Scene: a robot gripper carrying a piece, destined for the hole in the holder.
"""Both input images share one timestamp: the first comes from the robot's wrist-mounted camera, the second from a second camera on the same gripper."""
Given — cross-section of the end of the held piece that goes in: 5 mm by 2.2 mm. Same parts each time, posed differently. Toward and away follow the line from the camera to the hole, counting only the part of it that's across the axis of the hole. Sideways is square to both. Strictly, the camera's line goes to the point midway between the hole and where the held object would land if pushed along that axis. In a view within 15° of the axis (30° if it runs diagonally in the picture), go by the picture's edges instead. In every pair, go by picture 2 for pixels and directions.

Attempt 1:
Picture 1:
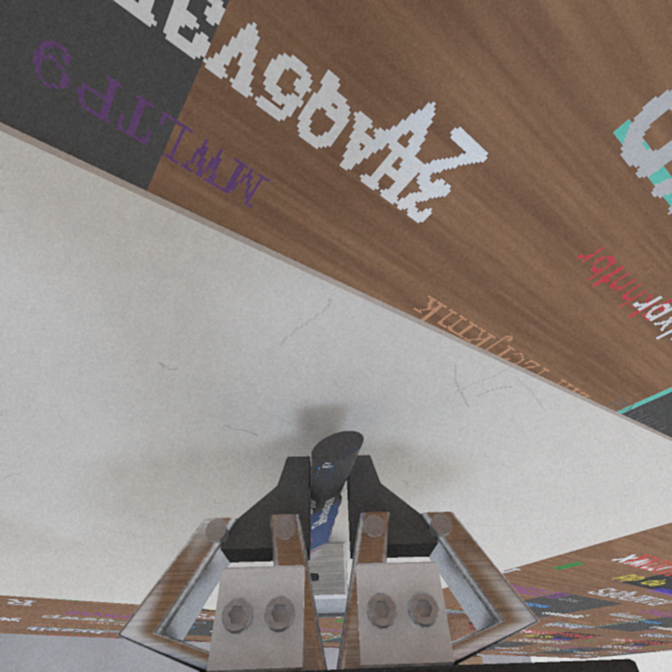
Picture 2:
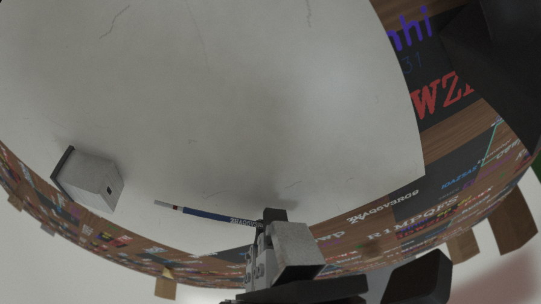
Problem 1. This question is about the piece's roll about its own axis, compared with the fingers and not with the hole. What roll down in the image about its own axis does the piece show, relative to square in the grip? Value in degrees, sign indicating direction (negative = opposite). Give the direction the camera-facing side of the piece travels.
26
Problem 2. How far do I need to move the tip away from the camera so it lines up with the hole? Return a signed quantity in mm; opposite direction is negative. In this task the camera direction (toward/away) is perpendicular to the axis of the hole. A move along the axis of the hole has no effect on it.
-1
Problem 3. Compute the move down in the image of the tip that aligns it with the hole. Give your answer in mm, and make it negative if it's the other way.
1
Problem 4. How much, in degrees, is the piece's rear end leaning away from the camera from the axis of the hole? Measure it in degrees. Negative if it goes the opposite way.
6
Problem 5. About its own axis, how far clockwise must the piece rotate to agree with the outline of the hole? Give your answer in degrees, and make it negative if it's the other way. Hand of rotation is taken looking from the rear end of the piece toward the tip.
26
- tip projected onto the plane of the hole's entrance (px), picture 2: (110, 189)
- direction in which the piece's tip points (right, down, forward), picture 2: [-0.92, -0.25, -0.32]

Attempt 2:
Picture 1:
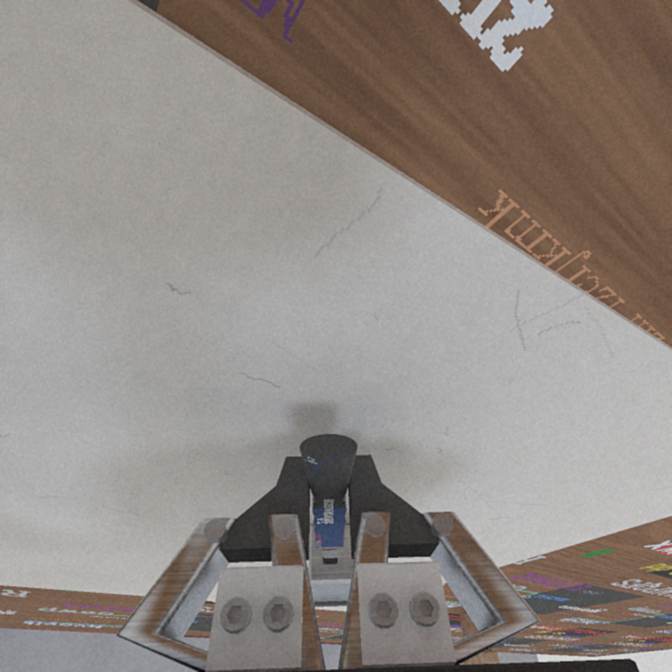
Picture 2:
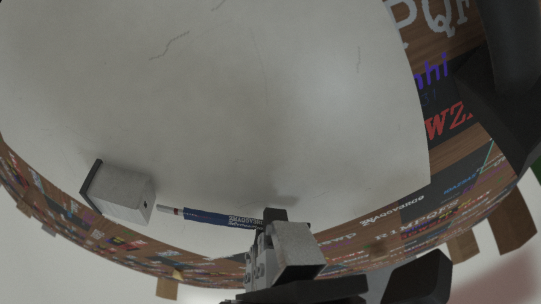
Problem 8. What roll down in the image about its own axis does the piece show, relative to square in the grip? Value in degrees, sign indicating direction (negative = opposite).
0
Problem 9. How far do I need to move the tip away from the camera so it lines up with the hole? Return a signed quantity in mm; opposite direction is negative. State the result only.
0
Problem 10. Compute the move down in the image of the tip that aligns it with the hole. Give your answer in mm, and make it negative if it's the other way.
0
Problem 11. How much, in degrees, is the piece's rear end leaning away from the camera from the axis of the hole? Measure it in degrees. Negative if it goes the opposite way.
0
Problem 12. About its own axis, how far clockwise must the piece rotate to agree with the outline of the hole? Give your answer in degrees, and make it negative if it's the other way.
0
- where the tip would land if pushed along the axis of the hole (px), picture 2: (145, 204)
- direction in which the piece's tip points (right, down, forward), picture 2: [-0.95, -0.18, -0.24]

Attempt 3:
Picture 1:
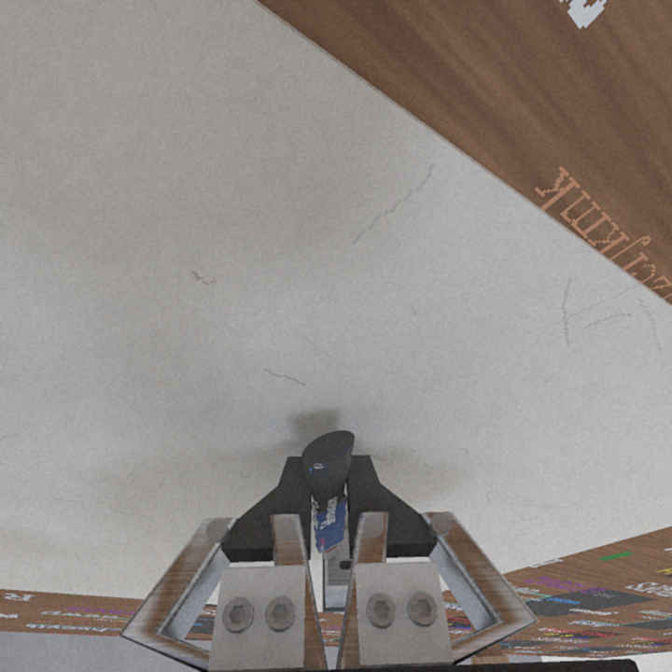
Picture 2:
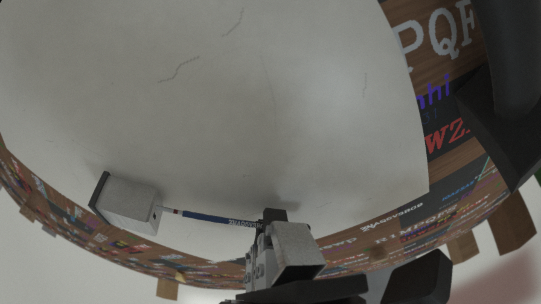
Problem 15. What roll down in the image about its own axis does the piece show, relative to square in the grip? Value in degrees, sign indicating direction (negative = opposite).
26
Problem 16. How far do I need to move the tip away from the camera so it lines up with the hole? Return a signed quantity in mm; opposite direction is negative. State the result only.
5
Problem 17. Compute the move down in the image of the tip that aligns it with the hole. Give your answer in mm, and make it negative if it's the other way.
5
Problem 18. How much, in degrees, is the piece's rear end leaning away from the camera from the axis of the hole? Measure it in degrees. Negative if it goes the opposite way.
0
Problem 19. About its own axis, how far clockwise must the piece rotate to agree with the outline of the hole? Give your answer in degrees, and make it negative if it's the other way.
26
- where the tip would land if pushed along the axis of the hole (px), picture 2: (153, 206)
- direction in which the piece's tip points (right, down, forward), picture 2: [-0.95, -0.18, -0.24]

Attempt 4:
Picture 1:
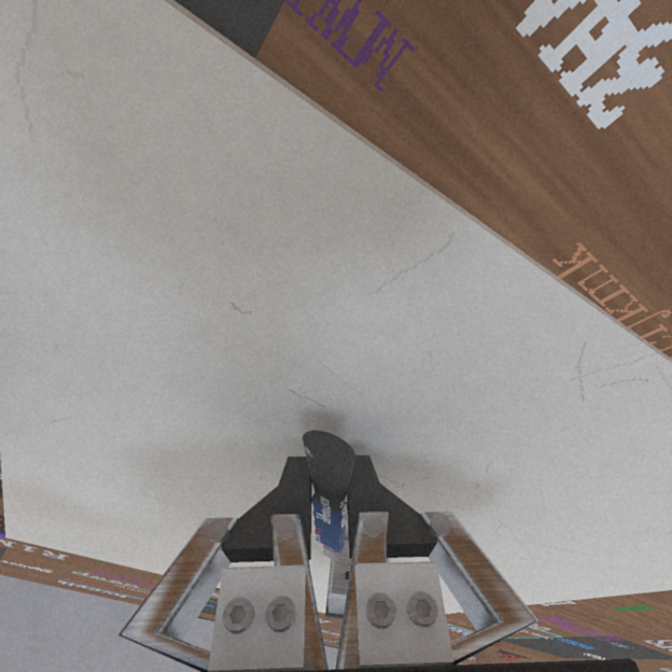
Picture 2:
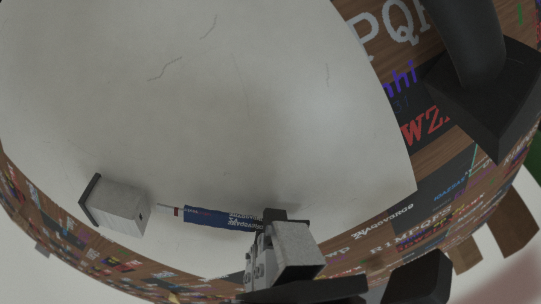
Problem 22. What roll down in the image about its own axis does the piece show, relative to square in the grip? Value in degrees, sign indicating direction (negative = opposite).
-28
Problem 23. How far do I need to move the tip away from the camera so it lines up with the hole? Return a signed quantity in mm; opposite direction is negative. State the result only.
6
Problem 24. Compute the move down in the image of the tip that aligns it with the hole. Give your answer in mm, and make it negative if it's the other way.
7
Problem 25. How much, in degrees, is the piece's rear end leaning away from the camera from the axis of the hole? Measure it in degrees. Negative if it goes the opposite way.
0
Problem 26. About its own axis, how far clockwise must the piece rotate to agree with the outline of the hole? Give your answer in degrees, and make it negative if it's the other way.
-20
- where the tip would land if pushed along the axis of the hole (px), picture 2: (139, 202)
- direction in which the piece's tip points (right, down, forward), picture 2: [-0.95, -0.18, -0.24]

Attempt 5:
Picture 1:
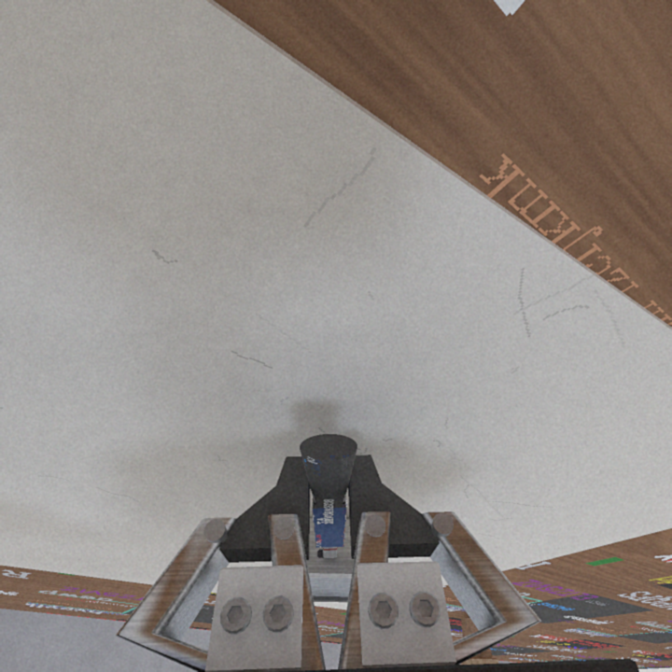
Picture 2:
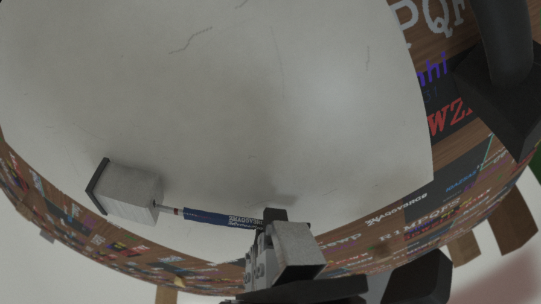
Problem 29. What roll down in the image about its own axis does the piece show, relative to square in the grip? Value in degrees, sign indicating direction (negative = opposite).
0
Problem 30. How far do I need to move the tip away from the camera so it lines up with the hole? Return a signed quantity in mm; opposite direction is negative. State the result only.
-1
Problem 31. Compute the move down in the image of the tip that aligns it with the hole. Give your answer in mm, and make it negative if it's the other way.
-2
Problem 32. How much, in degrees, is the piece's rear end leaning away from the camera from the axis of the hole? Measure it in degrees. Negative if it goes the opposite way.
0
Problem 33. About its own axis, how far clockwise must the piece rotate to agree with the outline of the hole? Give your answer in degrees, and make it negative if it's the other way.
2
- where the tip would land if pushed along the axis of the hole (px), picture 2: (154, 206)
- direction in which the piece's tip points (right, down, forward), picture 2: [-0.95, -0.18, -0.24]

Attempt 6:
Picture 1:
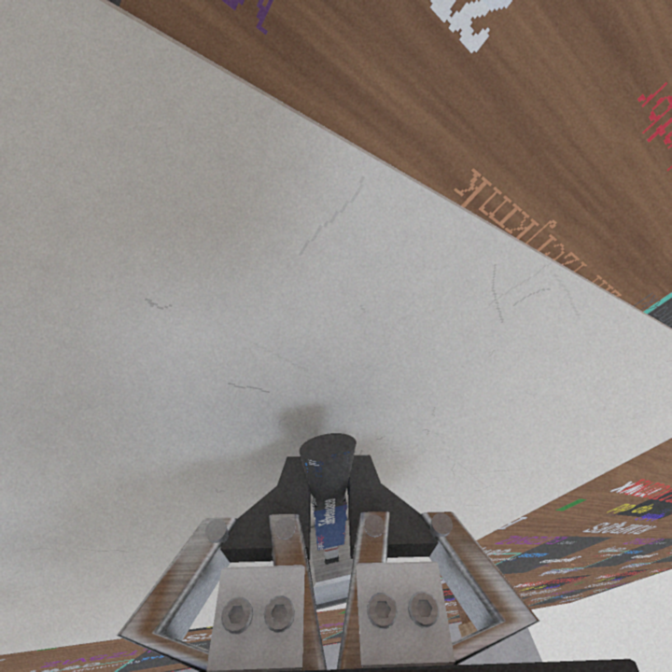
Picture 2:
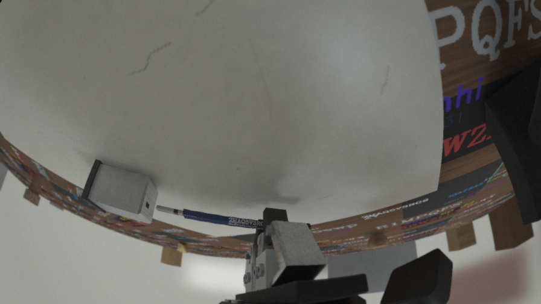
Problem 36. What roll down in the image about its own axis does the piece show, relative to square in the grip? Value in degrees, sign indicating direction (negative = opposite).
10
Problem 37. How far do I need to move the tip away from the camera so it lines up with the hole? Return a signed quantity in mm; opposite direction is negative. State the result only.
0
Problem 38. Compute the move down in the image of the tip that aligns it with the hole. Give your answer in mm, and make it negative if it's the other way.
0
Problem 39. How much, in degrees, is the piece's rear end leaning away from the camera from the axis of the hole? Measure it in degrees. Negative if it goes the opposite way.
0
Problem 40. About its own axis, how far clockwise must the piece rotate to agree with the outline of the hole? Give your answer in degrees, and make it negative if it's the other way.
0
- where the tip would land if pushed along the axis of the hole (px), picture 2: (147, 205)
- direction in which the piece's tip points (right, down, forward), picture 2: [-0.95, -0.18, -0.24]
